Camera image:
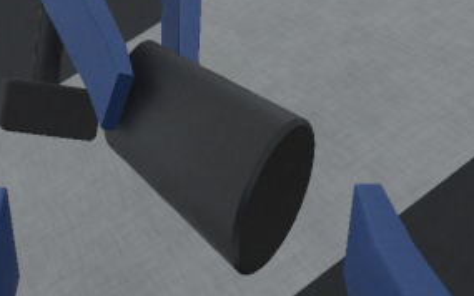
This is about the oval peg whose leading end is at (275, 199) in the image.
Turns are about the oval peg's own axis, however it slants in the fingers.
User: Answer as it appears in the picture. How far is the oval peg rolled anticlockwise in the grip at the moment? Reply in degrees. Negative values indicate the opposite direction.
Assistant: -9

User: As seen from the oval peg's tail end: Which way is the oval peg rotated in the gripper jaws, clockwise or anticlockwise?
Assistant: Anticlockwise
